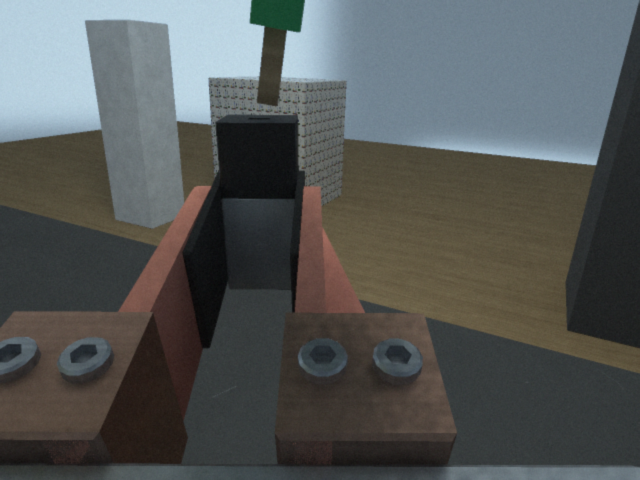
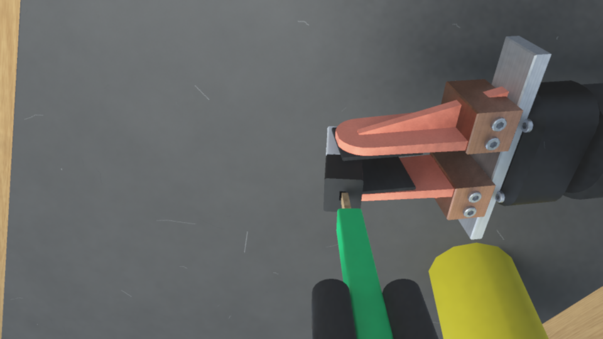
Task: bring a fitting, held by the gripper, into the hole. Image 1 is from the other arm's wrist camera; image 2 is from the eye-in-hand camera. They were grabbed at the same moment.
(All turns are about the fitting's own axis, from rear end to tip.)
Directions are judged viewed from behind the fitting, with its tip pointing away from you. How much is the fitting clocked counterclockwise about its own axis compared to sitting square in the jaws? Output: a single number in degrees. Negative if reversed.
0
